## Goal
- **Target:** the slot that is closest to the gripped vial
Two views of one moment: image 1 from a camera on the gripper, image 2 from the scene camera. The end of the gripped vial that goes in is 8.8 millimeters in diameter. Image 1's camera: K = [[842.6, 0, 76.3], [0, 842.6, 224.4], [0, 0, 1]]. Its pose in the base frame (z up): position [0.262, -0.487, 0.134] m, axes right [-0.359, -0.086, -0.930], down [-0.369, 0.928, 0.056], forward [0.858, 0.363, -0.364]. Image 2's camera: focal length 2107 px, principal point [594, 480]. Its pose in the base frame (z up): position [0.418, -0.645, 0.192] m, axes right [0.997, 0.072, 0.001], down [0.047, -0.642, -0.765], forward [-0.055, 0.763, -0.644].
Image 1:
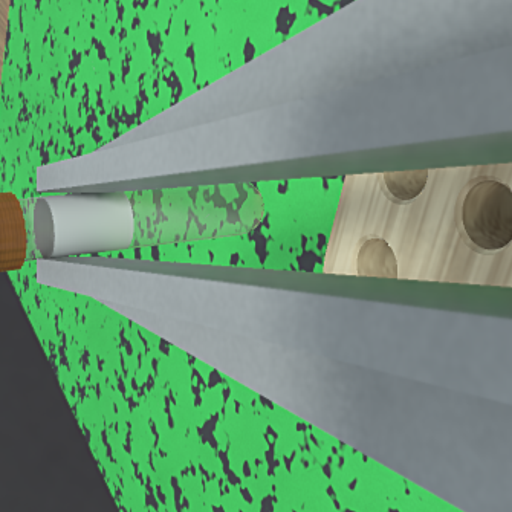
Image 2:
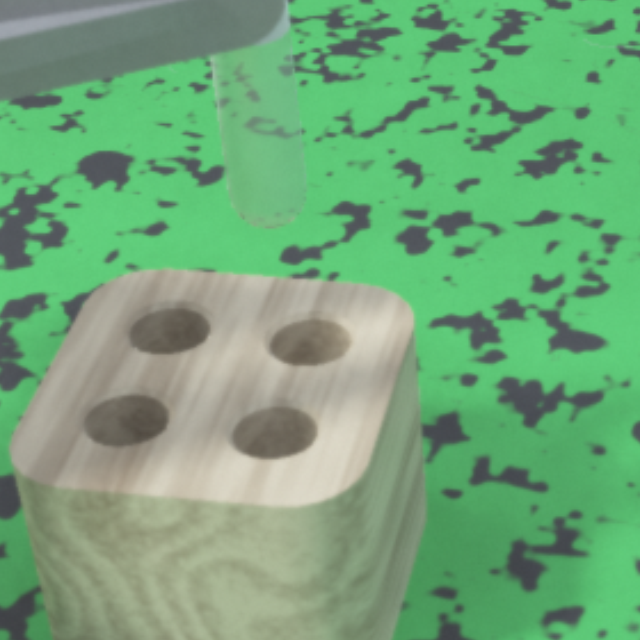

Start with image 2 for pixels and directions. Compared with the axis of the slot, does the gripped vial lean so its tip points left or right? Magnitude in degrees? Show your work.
Tip at [271, 222]
20 mm back along its center line: [252, 63]
If it were straight, that would be at [253, 67]
The difference has a component of 0.8 px left
At about 9.3 px/mm, that's 0.8 / 9.3 = 0.1 mm
Its rear end leans asin(0.1 / 20) = 0° that way
So: 0°
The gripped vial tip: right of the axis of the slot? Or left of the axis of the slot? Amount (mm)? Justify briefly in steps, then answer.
Tip at [271, 222], slot at [274, 428]
Gap along the axis ≈ 25.9 mm
Pushed straight in, it lands at [292, 401]
Its miss has a component of 21.0 px right
Scale that way ≈ 8.31 px/mm
Offset = 21.0 / 8.31 = 2.5 mm
So: 2.5 mm right
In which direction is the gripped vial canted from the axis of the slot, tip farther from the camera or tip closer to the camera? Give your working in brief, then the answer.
If it were straight, the gripped vial would be seen about 57° from end-on
It's seen about 60° from end-on
Its rear end leans 60 - 57 = 3° farther from the camera, so its tip points closer to the camera
So: Closer
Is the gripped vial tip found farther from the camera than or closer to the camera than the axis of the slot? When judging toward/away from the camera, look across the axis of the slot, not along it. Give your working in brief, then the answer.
Image 2: tip at [271, 222], slot at [274, 428]
Image 1: tip at [259, 204], slot at [401, 169]
Let g be the gap along the axis, d the offset away from image 2's camera, and s the offset to the right in image 2
s ≈ 2.5 mm
In image 2 it looks 23.4 mm out along the axis: 0.79 g + 0.62 d = 23.4
In image 1 it looks 4.7 mm across the axis (down is positive): 1.0 d - 0.09 s = 4.7
Solving: g = 25.8 mm, d = 4.9 mm
So: Farther
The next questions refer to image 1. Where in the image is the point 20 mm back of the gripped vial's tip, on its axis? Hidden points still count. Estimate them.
[145, 216]
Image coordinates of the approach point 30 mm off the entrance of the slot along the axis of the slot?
[246, 175]
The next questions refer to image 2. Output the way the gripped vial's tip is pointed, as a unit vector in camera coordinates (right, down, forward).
[0.01, 0.79, 0.61]
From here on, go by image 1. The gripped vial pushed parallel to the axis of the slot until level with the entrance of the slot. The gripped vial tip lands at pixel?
[389, 197]
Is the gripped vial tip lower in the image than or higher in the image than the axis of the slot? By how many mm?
4.6 mm lower
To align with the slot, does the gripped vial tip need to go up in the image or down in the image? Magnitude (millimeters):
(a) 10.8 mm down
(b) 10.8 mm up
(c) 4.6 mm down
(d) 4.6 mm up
d
